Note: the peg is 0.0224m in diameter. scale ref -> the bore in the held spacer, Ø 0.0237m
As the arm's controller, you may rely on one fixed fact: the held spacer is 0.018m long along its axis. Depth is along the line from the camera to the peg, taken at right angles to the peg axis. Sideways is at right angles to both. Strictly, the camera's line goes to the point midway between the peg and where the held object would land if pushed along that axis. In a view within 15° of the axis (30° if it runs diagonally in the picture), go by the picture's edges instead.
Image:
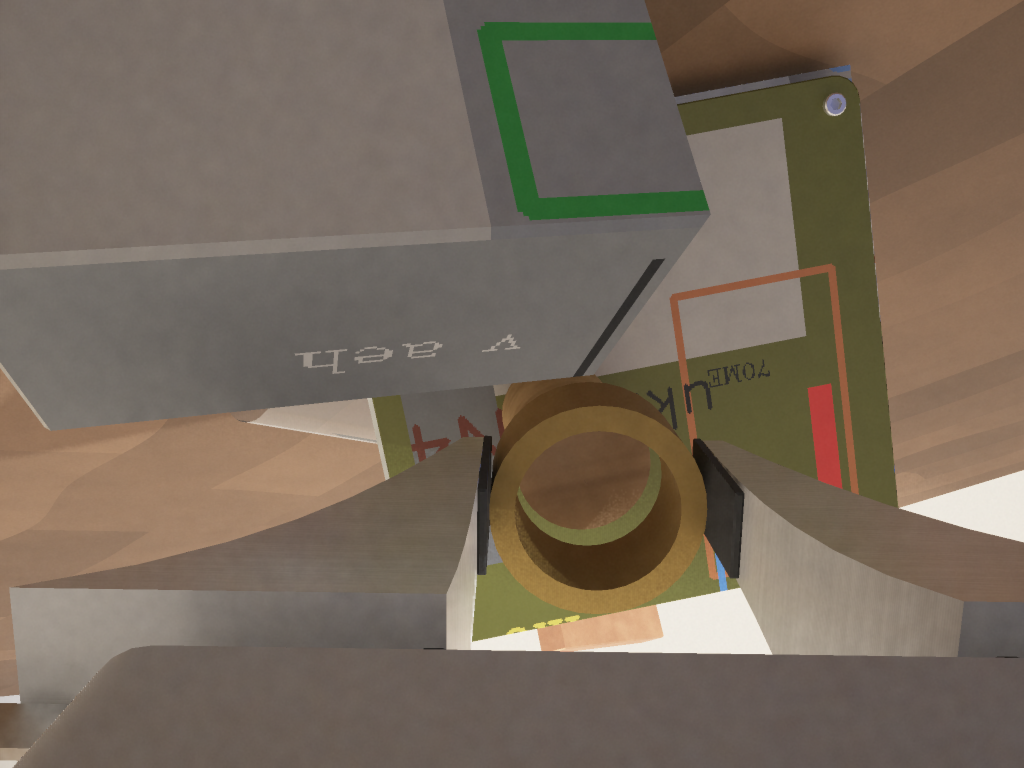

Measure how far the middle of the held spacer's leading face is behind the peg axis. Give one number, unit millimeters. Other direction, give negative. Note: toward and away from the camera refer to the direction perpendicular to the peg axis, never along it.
0.2
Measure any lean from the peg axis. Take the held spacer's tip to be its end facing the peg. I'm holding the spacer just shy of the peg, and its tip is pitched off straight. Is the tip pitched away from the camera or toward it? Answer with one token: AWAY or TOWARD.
AWAY
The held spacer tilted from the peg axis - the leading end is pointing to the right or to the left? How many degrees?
Right, 3°
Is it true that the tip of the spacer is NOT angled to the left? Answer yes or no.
yes
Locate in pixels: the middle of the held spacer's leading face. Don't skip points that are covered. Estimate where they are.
[587, 475]
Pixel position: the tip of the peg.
[583, 465]
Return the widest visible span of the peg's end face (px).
135 px
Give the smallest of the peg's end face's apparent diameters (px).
127 px
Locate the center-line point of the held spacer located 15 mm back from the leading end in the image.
[596, 505]
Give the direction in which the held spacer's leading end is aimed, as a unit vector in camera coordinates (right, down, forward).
[0.01, -0.19, 0.98]
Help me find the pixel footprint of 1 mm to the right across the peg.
6.0
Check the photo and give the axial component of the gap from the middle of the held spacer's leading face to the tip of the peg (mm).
4.8 mm
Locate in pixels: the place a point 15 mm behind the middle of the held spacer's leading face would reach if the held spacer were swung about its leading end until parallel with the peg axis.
[604, 507]
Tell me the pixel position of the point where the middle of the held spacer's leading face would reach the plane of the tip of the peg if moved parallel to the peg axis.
[583, 467]
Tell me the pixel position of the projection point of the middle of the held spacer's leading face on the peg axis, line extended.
[588, 474]
